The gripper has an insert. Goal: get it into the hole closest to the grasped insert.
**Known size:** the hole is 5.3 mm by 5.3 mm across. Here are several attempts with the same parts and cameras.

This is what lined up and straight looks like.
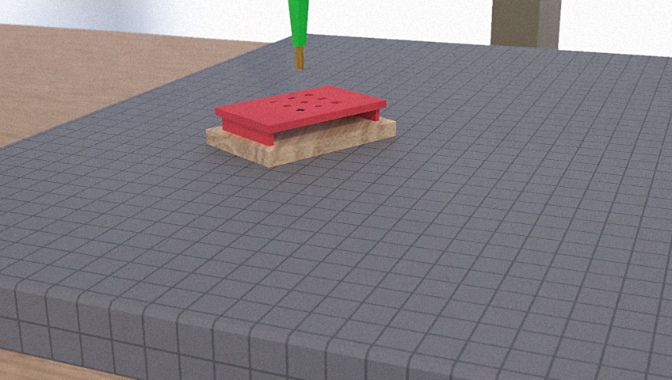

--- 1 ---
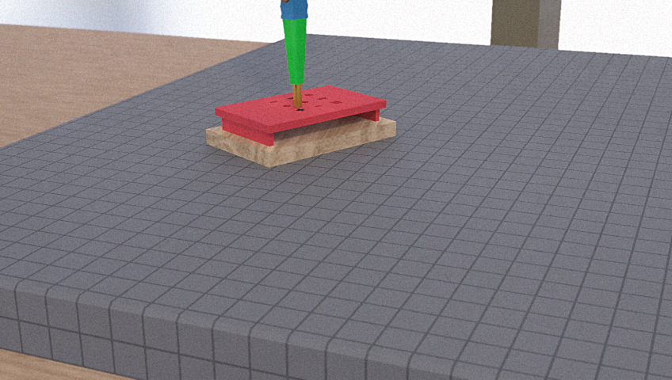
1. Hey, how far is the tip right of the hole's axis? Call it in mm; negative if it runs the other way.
-1
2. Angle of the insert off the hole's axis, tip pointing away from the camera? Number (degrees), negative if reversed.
-4

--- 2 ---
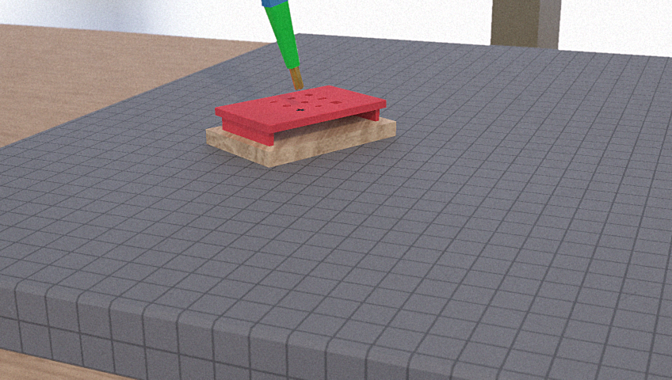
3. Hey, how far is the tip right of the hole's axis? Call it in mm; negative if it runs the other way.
0
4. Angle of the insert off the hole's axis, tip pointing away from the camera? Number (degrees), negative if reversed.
5

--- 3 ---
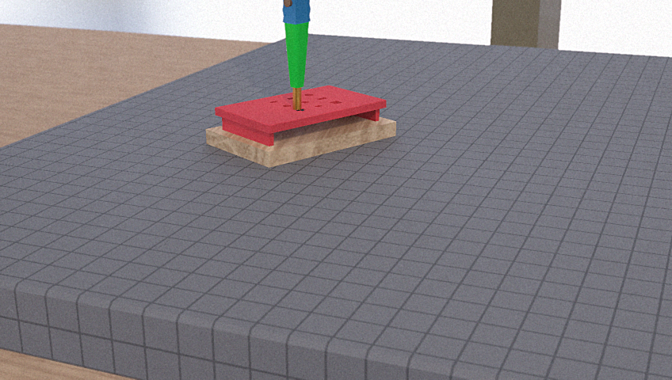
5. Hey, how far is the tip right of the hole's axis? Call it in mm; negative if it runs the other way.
-2
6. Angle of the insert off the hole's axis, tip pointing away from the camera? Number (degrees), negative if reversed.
1

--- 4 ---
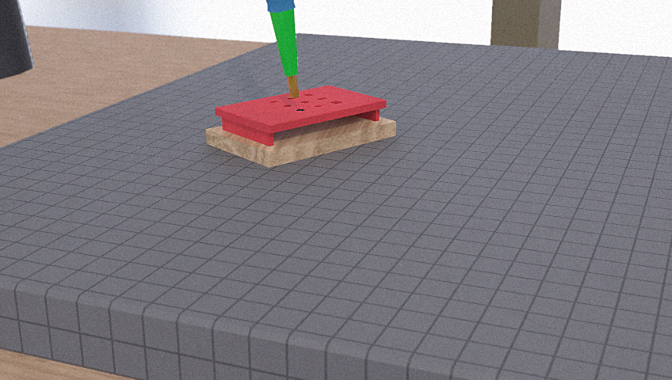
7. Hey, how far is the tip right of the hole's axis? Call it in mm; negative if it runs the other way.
-3
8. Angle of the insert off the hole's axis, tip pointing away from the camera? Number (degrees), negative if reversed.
0

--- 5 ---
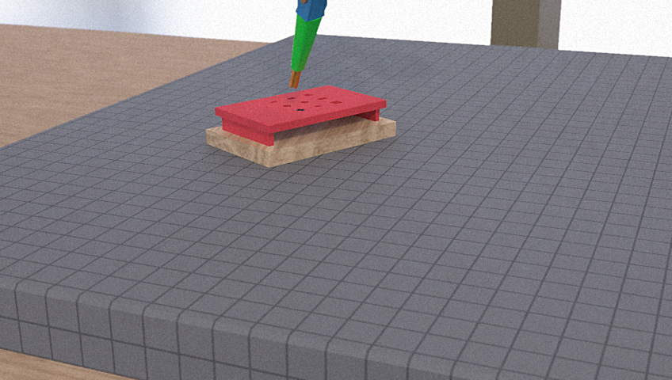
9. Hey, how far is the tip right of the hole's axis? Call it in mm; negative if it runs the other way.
-4
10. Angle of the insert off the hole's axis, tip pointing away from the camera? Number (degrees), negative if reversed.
26

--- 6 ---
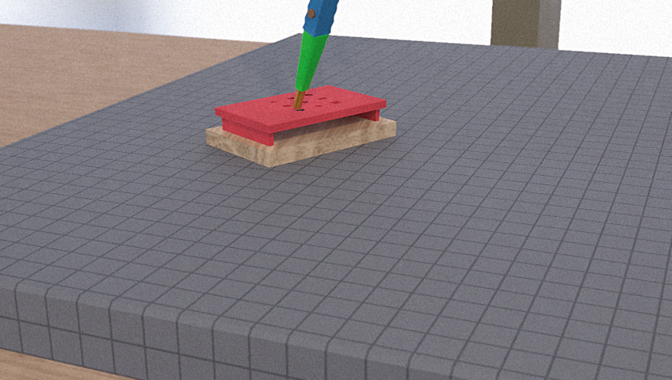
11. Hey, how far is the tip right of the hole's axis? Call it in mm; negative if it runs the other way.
-2
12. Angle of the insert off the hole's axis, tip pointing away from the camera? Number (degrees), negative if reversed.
18

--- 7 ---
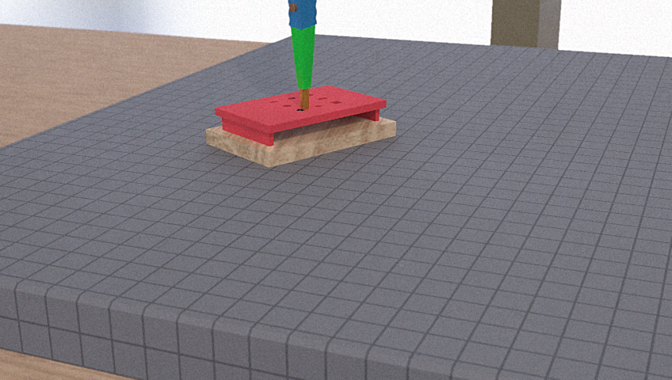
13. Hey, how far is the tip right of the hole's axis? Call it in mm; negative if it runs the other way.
2
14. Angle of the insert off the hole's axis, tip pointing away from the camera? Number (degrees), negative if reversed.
10
